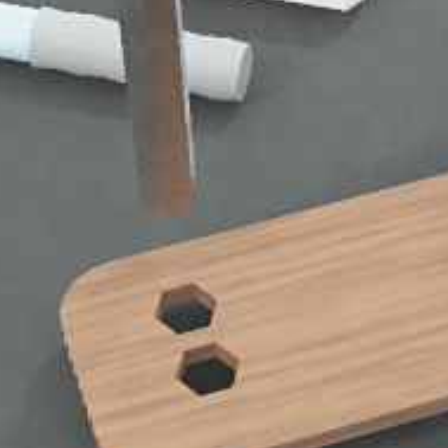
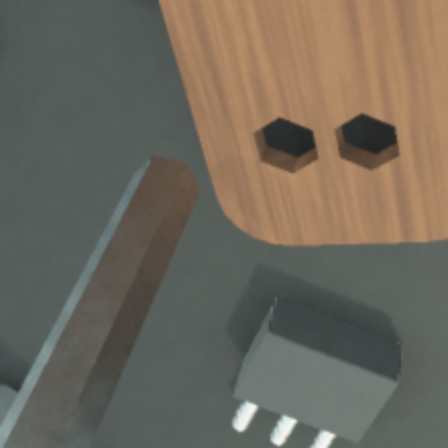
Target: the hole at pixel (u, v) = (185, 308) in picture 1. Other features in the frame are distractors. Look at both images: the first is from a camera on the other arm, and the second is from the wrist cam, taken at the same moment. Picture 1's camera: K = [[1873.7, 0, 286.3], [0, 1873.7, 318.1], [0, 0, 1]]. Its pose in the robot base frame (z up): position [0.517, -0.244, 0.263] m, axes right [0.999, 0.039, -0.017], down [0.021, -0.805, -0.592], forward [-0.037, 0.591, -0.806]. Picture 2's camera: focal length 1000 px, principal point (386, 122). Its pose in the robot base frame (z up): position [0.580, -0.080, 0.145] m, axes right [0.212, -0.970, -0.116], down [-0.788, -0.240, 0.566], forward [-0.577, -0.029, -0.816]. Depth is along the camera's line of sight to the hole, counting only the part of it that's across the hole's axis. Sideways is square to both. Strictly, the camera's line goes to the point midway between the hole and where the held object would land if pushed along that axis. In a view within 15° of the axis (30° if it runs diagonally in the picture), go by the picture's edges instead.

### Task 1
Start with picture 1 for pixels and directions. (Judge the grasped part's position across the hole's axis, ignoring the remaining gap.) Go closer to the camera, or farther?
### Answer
Closer.
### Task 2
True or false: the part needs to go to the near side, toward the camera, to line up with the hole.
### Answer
True
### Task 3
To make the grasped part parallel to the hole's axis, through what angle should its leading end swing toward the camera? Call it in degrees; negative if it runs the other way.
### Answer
0
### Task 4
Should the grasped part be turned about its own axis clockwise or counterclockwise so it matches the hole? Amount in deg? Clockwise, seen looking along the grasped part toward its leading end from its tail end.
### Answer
Clockwise, 9°
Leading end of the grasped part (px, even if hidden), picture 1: (169, 197)
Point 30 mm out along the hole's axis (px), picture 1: (173, 183)
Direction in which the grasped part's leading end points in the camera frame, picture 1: [0.02, 0.59, 0.81]
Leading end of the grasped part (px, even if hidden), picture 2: (168, 179)
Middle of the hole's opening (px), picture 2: (286, 146)
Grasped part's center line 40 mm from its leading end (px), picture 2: (58, 409)
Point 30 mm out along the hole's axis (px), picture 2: (237, 290)
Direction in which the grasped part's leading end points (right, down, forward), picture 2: [0.12, -0.57, 0.82]
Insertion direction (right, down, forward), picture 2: [0.12, -0.57, 0.82]
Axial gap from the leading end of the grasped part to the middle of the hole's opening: 9.8 mm
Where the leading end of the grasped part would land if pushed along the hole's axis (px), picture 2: (188, 138)
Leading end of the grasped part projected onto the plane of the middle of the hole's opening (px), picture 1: (173, 236)
